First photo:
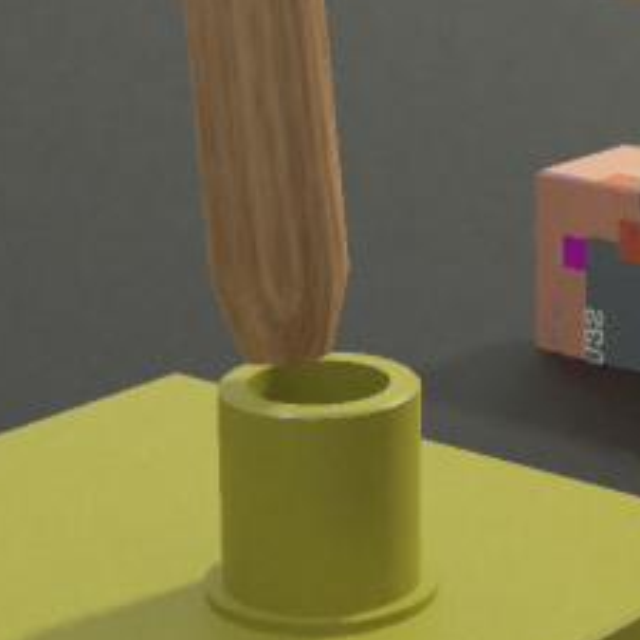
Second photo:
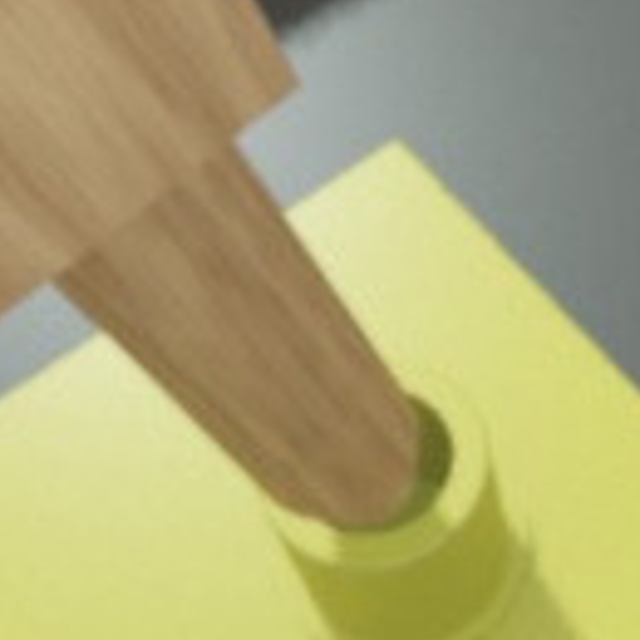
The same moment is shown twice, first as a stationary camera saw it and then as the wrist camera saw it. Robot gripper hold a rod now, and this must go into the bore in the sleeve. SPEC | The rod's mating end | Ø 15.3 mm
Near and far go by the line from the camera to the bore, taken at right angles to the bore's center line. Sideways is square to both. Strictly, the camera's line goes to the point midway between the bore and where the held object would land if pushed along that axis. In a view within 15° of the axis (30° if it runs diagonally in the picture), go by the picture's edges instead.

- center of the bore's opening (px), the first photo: (318, 382)
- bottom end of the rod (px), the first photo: (287, 356)
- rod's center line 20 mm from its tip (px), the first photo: (270, 178)
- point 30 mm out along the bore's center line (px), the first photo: (314, 120)
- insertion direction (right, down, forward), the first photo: [0.00, 0.98, 0.22]
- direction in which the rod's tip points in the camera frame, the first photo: [0.08, 0.99, 0.10]
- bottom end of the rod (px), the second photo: (365, 477)
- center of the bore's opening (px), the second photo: (371, 458)
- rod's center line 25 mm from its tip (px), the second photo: (271, 364)
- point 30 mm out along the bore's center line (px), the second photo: (311, 298)
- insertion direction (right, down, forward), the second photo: [-0.01, 0.44, 0.90]
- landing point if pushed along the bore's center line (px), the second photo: (370, 491)
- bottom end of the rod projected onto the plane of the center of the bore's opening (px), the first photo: (287, 384)
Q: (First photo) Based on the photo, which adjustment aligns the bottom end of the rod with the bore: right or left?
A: right
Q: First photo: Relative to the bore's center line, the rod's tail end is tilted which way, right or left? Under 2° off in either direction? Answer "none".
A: left
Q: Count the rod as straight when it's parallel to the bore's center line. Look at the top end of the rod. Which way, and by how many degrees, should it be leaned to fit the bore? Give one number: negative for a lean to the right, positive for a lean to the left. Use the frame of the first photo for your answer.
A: -4.2°
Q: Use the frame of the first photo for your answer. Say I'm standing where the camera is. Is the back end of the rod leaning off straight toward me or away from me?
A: Away
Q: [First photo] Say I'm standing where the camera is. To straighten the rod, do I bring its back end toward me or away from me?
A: Toward
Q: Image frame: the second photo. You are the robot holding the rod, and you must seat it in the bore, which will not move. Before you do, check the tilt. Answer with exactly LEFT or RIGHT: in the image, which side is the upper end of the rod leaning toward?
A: LEFT
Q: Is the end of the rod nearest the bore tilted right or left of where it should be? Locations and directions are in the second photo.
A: right
